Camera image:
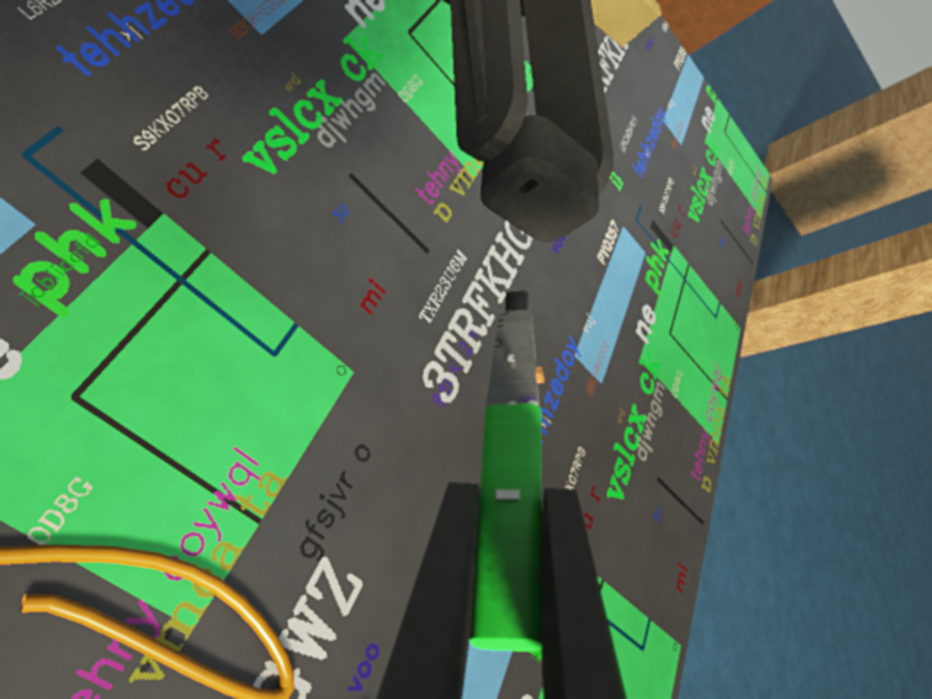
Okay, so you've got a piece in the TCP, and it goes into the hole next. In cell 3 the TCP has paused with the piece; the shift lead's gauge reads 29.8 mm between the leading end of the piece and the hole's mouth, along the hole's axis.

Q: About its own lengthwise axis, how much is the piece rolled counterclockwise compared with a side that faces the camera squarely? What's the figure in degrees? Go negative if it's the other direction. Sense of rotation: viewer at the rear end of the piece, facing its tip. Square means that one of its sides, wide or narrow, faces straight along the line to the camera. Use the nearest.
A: 8
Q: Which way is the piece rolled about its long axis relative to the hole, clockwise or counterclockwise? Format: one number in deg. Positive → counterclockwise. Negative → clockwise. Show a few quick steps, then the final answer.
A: Across its tip, its midline runs from x=505, y=295 to x=528, y=293
Matched to the hole, that would run from x=509, y=299 to x=525, y=288
So it's rolled about 39° clockwise
Final answer: -39
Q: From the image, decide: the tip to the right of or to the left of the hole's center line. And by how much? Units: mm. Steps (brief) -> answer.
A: Tip at x=517, y=294, hole at x=528, y=186
Gap along the axis ≈ 29.8 mm
Pushed straight in, it lands at x=521, y=187
Its miss has a component of 6.5 px left
Scale that way ≈ 4.45 px/mm
Offset = 6.5 / 4.45 = 1.5 mm
Final answer: left, 1.5 mm
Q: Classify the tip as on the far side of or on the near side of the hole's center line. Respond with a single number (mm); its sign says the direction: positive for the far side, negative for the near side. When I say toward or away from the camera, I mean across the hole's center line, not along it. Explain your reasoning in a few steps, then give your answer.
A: Tip at x=517, y=294, hole at x=528, y=186
Gap along the axis ≈ 29.8 mm
Pushed straight in, it lands at x=521, y=187
Its miss has a component of 1.1 px to the far side
Scale that way ≈ 3.24 px/mm
Offset = 1.1 / 3.24 = 0.3 mm
Final answer: 0.3
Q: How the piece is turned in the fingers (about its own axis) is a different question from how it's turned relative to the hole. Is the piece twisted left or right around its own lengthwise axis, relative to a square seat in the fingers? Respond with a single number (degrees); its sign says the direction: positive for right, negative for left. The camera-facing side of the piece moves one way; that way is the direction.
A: -9
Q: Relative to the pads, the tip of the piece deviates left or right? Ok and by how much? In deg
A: left, 1°
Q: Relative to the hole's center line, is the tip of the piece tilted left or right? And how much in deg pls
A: left, 1°
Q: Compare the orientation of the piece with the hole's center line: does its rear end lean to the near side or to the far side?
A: near side
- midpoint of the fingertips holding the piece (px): x=510, y=526
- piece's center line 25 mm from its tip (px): x=513, y=397
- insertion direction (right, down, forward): [0.08, -0.86, 0.51]
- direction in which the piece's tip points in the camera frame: [0.07, -0.79, 0.61]
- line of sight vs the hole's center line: 45°
